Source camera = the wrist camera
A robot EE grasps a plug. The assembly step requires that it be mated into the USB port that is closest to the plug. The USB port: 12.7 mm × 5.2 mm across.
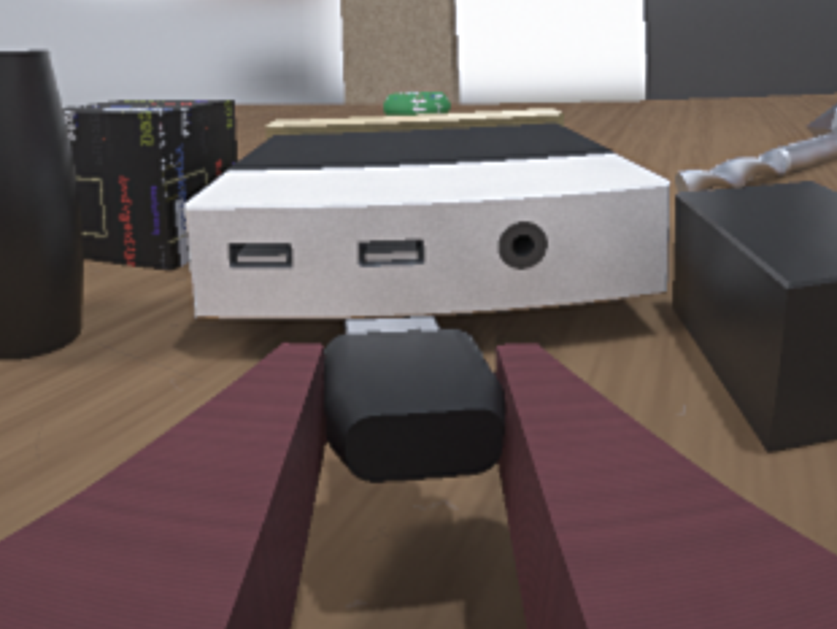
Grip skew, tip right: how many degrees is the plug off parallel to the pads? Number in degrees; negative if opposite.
-8

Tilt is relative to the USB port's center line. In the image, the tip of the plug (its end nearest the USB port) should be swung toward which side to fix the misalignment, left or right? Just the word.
right

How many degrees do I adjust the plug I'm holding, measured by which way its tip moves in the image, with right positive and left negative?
6°

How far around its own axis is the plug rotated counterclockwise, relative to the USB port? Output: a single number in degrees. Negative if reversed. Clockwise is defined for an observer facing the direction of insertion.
-2
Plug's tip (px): (390,333)
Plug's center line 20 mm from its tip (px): (408,393)
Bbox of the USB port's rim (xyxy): [356, 238, 425, 267]
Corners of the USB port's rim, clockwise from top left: (356,241), (424,238), (425,264), (358,267)
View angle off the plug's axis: 21 degrees
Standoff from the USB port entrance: 38.3 mm
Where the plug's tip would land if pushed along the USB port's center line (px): (391,254)
